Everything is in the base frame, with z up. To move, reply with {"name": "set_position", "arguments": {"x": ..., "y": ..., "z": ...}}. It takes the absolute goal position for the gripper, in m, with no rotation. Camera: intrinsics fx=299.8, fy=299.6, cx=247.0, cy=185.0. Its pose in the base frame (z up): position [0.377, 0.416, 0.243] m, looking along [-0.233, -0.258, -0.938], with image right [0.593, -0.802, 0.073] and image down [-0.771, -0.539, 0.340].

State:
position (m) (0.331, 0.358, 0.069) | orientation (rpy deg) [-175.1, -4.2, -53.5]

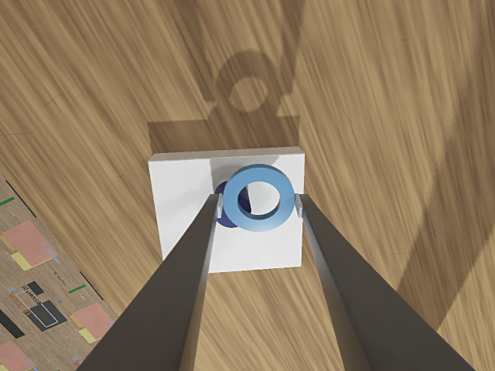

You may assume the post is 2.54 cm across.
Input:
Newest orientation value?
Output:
[-175.1, -4.2, -53.5]
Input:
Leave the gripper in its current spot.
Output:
{"name": "set_position", "arguments": {"x": 0.331, "y": 0.358, "z": 0.069}}
